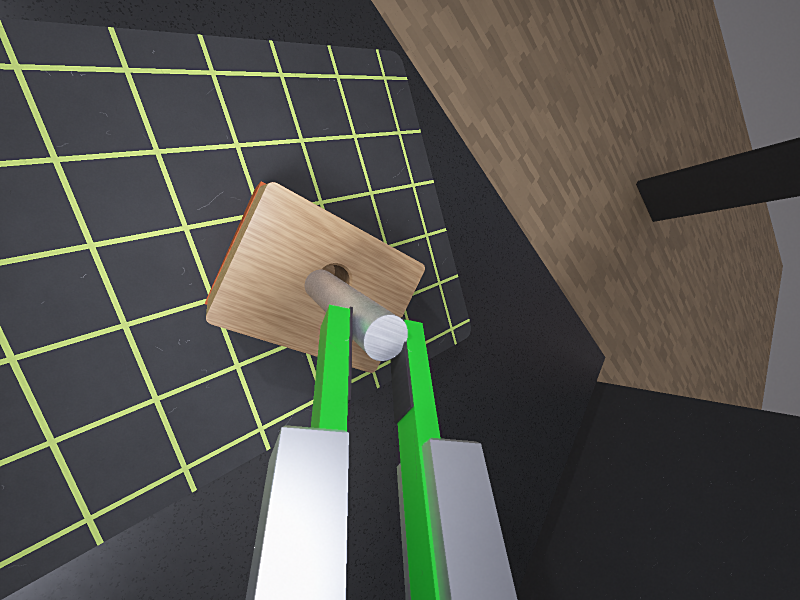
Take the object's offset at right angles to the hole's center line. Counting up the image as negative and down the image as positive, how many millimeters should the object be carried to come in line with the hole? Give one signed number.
+2 mm
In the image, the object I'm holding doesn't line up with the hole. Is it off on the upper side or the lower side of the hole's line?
upper
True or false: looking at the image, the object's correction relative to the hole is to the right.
True
